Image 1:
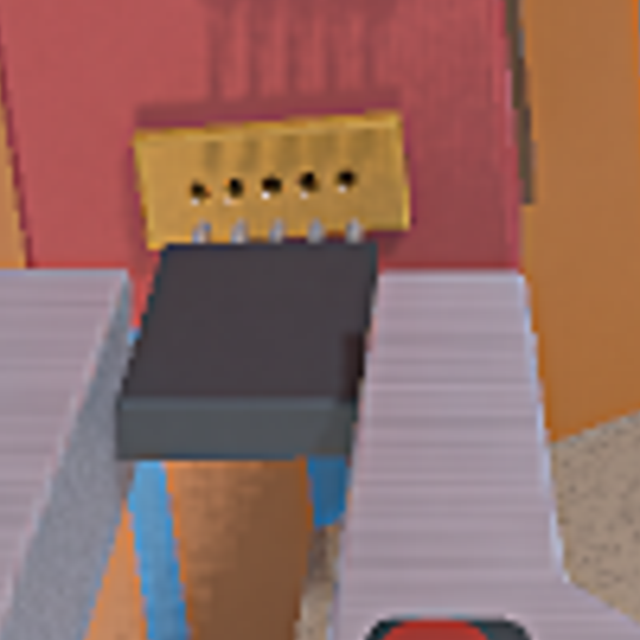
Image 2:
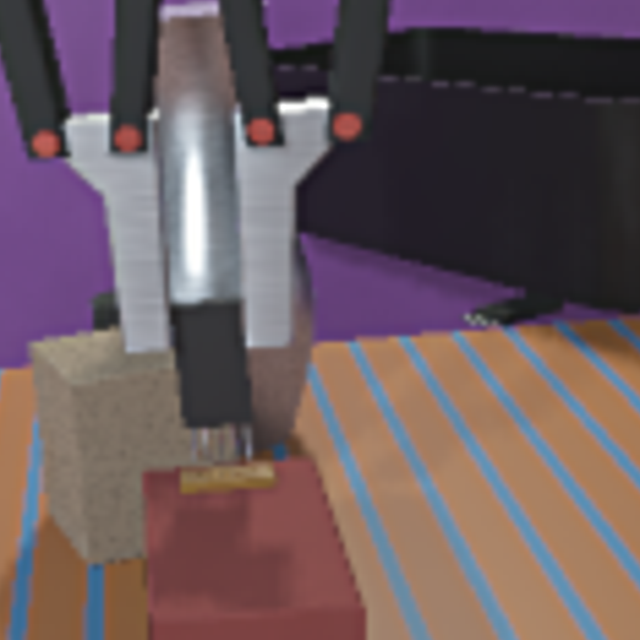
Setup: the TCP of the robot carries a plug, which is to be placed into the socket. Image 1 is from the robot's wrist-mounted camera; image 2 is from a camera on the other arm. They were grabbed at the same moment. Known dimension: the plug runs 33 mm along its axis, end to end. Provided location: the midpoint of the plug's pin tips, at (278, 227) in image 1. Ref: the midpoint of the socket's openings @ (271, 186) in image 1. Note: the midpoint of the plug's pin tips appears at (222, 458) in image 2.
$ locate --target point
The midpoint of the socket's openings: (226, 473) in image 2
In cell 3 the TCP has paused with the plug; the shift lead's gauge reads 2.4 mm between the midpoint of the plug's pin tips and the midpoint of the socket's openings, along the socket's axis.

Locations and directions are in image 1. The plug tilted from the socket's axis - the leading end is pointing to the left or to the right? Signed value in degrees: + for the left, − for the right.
1
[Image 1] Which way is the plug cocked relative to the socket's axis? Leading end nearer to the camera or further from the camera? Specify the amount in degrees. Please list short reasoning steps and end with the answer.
If it were straight, the plug would be seen about 24° from end-on
It's seen about 20° from end-on
Its tail end leans 24 - 20 = 4° nearer to the camera, so its leading end points further from the camera
Answer: Further, 4°
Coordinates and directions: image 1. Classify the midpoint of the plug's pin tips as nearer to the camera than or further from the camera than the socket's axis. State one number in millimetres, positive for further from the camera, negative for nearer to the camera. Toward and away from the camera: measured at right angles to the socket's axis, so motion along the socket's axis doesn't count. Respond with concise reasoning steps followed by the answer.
Image 1: leading end at (278, 227), socket at (271, 186)
Image 2: leading end at (222, 458), socket at (226, 473)
Let g be the gap along the axis, d the offset away from image 1's camera, and s the offset to the right in image 1
s ≈ 1.1 mm
In image 1 it looks 2.5 mm out along the axis: 0.39 g + 0.92 d - 0.01 s = 2.5
In image 2 it looks 2.9 mm out along the axis: 0.93 g + 0.34 d + 0.1 s = 2.9
Solving: g = 2.4 mm, d = 1.7 mm
Answer: 1.7
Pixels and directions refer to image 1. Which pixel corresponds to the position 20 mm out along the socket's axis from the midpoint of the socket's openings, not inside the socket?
(242, 313)
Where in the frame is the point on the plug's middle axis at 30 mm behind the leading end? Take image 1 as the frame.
(246, 411)
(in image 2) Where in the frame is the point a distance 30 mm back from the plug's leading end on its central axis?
(206, 314)
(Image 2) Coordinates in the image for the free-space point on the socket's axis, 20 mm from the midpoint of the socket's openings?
(219, 375)
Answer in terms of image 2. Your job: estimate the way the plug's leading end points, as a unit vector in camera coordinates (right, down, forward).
[0.14, 0.95, 0.29]
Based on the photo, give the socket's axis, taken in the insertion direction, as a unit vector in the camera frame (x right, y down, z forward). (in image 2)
[0.10, 0.97, 0.24]
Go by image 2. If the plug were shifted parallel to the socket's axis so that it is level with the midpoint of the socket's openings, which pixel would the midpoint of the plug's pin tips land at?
(223, 469)
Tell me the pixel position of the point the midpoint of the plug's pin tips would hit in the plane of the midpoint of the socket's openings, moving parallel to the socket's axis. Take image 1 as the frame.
(281, 213)
